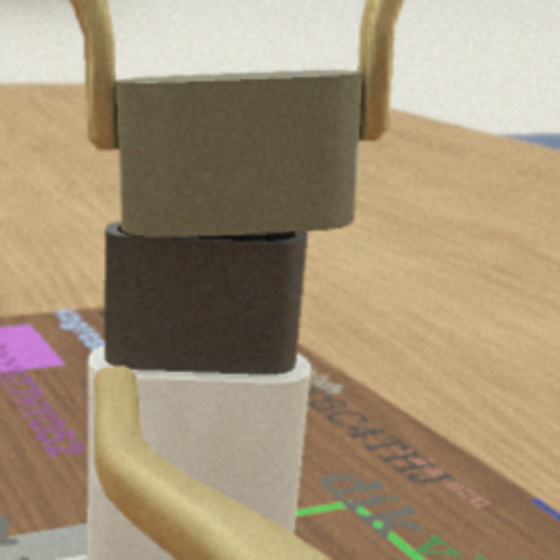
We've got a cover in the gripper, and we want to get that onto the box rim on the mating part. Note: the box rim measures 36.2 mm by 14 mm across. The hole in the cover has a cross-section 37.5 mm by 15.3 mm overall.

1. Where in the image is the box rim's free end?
(206, 230)
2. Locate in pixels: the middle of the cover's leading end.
(237, 224)
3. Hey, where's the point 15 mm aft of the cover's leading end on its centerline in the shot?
(237, 135)
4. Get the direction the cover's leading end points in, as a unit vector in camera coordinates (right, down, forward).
[0.04, 0.93, 0.36]
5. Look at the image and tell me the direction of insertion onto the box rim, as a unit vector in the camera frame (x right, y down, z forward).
[-0.02, 0.92, 0.40]
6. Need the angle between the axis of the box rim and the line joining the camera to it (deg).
76.7
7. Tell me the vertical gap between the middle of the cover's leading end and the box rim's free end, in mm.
2.2
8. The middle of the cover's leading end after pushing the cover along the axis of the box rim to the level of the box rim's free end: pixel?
(236, 236)
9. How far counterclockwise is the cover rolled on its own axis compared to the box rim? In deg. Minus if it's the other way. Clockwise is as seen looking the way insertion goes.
6.6
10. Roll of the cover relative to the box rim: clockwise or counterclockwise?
counterclockwise
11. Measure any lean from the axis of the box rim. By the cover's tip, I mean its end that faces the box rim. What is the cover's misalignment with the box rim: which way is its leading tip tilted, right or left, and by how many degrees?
Right, 3.2 degrees
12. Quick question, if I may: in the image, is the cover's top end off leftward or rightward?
It is off 3.2° leftward.
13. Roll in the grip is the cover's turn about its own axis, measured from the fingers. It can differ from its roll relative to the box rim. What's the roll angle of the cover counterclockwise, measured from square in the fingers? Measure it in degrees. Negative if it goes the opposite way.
2.6
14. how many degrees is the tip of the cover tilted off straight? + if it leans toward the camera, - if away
+1.7°
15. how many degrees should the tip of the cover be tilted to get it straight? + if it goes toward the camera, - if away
-1.7°
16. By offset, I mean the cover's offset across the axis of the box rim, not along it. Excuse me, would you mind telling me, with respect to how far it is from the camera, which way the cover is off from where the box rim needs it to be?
Too near the camera
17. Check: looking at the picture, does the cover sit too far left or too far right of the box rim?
Too far right
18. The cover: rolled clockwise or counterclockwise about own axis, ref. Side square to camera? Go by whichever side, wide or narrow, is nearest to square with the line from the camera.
counterclockwise
